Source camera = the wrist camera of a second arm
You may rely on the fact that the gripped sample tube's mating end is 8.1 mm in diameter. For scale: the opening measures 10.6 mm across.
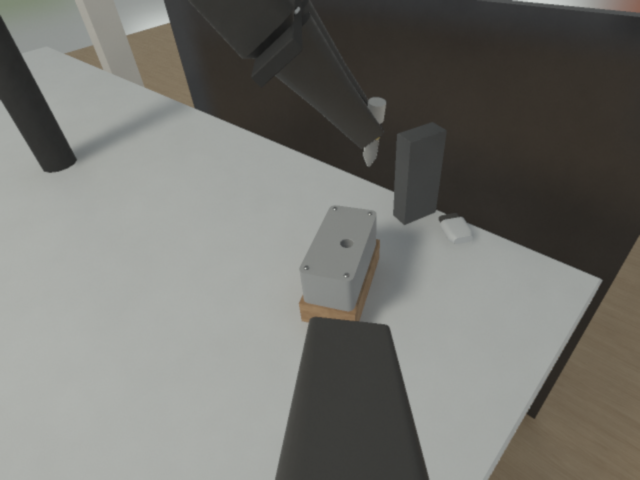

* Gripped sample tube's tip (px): (368, 165)
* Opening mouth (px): (346, 243)
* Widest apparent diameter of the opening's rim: 13 px
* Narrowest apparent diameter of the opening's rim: 9 px
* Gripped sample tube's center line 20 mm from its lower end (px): (372, 138)
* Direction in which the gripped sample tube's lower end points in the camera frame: [-0.02, 0.67, 0.74]
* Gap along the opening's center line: 84.5 mm
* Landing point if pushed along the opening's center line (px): (368, 261)

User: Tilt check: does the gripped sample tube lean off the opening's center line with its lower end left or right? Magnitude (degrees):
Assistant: 6 degrees left

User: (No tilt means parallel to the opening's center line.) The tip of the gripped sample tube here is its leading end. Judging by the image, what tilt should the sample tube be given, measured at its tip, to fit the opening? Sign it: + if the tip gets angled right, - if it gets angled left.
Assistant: 6°

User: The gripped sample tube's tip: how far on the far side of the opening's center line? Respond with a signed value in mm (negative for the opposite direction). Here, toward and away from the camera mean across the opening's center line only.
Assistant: -21.4

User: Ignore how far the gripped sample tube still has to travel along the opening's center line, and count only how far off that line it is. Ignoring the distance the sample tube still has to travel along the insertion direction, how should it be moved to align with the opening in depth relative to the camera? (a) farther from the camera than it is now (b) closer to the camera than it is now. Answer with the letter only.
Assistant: a

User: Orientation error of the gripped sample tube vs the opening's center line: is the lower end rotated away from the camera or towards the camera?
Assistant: Away

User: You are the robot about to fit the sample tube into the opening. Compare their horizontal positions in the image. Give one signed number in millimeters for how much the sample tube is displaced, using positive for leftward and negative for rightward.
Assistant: -16.5 mm

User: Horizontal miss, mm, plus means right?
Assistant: 16.5 mm
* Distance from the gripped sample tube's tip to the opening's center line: 27.0 mm
